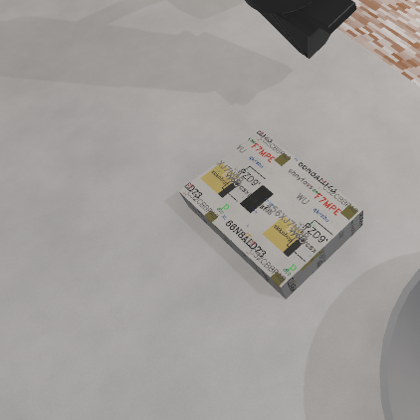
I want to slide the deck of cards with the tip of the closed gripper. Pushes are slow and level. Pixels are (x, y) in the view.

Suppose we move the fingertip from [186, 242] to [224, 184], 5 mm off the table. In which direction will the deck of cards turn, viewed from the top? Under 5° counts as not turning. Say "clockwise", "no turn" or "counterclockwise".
clockwise
